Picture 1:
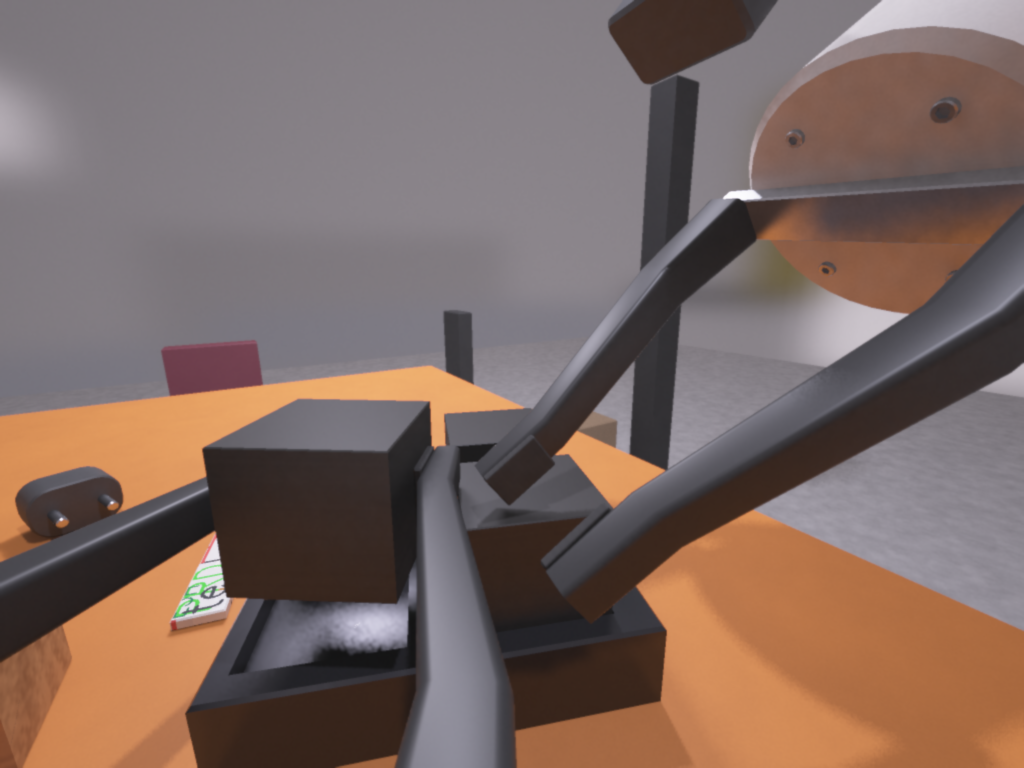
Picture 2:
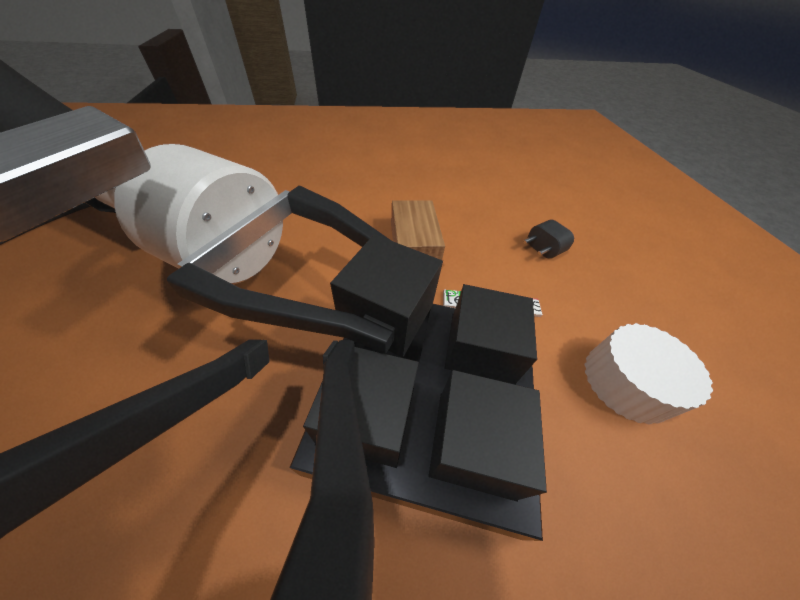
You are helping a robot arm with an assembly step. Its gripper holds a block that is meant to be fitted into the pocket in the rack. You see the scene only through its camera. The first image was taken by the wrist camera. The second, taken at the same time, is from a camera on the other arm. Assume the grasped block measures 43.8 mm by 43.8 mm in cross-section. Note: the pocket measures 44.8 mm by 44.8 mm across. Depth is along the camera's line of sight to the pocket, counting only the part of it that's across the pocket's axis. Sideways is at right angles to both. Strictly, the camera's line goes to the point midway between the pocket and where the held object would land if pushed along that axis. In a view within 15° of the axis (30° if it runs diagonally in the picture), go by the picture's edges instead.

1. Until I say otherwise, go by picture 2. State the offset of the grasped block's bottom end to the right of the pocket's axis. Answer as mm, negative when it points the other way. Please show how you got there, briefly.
Leading end at [387, 315], pocket at [393, 326]
Gap along the axis ≈ 19.9 mm
Pushed straight in, it lands at [387, 332]
Its miss has a component of 6.5 px to the left
Scale that way ≈ 1.45 px/mm
Offset = 6.5 / 1.45 = 4.5 mm
Answer: -4.5
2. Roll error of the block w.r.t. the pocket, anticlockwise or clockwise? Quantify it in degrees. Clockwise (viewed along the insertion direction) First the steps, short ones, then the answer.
Across its leading end, its midline runs from [358, 301] to [418, 329]
Matched to the pocket, that would run from [354, 307] to [421, 322]
So it's rolled about 14° clockwise
Answer: Clockwise, 14°
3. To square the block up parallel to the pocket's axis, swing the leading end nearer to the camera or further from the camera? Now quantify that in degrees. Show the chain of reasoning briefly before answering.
If it were straight, the block would be seen about 36° from end-on
It's seen about 35° from end-on
Its upper end leans 36 - 35 = 1° nearer to the camera, so its leading end points further from the camera
Answer: Nearer, 1°
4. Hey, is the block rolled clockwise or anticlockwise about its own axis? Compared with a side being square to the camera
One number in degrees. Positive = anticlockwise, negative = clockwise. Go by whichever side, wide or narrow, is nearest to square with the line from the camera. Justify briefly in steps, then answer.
Across its leading end, its midline runs from [358, 301] to [418, 329]
Square to the camera, that would run from [352, 314] to [421, 316]
So it's rolled about 27° clockwise
Answer: -27
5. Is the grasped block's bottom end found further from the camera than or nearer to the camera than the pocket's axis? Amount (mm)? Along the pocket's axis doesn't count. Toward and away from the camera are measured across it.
Nearer, 4.7 mm
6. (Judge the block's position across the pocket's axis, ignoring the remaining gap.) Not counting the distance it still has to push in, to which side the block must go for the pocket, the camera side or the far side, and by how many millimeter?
To the far side, 4.7 mm.
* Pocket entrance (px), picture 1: [335, 602]
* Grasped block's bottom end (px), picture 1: [346, 550]
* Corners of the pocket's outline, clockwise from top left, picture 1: [279, 566], [410, 551], [406, 646], [227, 675]
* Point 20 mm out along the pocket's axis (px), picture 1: [328, 545]
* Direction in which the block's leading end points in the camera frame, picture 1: [-0.01, 0.97, 0.23]
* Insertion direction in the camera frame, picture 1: [0.01, 0.97, 0.24]
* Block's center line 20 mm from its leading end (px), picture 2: [388, 295]
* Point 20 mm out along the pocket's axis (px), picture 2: [394, 309]
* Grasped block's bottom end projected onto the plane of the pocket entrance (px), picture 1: [352, 607]
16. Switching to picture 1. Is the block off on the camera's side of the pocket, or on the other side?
the camera's side
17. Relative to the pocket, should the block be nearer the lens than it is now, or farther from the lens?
Farther
